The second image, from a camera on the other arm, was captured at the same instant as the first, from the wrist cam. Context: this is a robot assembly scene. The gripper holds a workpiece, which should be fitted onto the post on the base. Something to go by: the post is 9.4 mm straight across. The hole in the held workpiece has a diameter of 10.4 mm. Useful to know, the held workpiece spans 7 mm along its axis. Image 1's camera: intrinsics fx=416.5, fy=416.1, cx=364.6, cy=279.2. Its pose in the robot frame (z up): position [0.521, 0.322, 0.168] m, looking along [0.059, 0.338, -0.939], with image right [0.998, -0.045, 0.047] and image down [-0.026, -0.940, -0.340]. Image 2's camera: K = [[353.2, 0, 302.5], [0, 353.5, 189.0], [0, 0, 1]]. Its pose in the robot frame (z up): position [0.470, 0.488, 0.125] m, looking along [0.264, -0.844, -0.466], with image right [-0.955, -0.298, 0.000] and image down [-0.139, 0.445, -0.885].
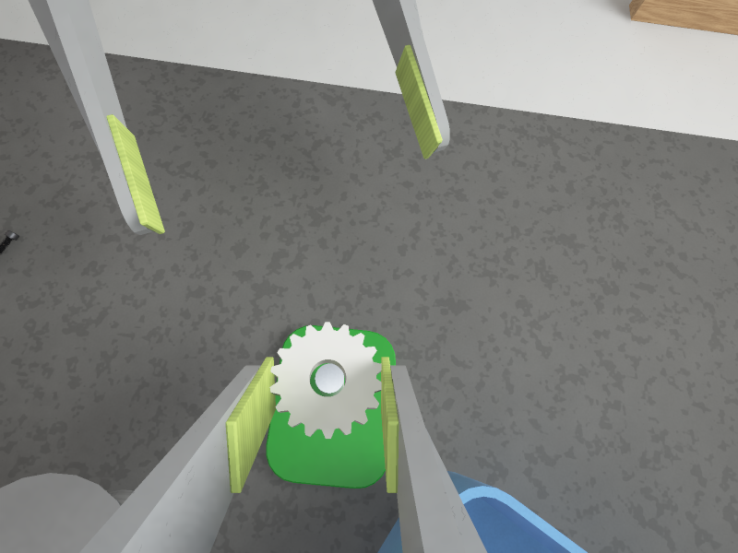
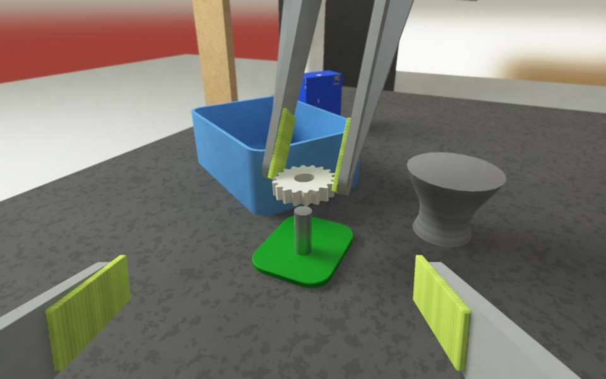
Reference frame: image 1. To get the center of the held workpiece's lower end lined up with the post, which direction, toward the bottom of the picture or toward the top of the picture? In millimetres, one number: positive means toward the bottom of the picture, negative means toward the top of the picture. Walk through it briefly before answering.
Bottom at x=327, y=380, post at x=329, y=378
Gap along the axis ≈ 10.8 mm
Pushed straight on, it lands at x=328, y=384
Its miss has a component of 6.5 px toward the bottom of the picture
Scale that way ≈ 3.16 px/mm
Offset = 6.5 / 3.16 = 2.1 mm
=> -2.1
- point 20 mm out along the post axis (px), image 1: x=327, y=369
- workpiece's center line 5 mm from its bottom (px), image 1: x=327, y=378
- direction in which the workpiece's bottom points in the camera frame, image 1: [-0.09, 0.34, 0.94]
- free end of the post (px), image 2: x=303, y=210
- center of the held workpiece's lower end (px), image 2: x=304, y=190
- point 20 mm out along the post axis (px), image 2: x=303, y=175
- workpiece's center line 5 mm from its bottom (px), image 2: x=304, y=181
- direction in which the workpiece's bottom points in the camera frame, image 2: [0.05, 0.89, 0.45]
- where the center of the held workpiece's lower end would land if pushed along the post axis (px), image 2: x=304, y=208
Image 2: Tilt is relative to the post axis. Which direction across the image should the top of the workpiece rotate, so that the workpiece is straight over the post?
Right
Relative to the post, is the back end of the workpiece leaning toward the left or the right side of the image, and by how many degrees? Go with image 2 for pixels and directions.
Toward the left side, 3 degrees
